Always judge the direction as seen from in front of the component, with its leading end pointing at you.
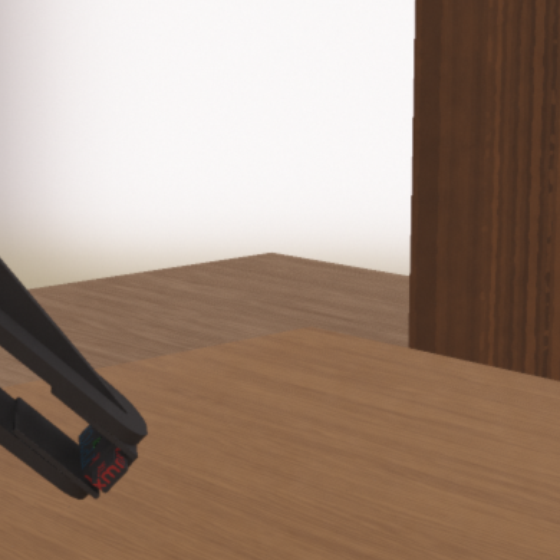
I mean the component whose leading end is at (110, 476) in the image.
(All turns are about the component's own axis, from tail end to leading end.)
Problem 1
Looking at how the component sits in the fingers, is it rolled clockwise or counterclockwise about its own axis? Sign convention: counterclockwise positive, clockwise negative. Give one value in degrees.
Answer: 0
